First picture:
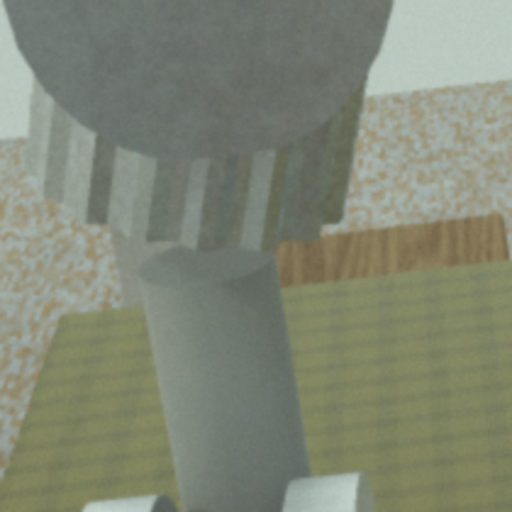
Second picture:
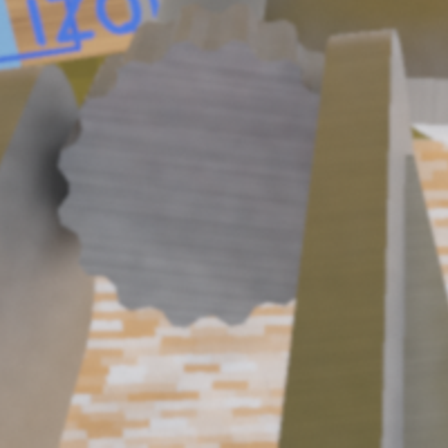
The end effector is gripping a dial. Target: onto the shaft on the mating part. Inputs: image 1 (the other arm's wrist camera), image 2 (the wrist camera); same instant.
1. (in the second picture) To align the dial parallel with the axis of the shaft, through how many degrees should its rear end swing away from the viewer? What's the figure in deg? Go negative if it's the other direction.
18
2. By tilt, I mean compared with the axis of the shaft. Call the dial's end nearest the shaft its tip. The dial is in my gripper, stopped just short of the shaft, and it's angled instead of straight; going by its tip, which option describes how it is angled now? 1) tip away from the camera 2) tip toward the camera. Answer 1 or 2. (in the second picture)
1
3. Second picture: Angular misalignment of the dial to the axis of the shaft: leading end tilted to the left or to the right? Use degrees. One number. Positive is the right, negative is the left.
-1
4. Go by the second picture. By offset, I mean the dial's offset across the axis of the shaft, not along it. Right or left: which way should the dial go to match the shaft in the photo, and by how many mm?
Left, 2 mm
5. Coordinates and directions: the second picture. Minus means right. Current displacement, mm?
-2 mm
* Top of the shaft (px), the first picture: (206, 261)
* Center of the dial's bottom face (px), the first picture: (187, 183)
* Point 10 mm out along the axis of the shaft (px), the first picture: (174, 78)
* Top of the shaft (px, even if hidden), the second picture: (192, 93)
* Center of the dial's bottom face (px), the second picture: (215, 130)
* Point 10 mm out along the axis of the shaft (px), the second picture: (174, 171)
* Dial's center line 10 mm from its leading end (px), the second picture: (211, 165)
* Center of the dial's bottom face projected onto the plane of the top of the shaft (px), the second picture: (223, 93)
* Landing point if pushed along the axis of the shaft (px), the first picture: (204, 274)
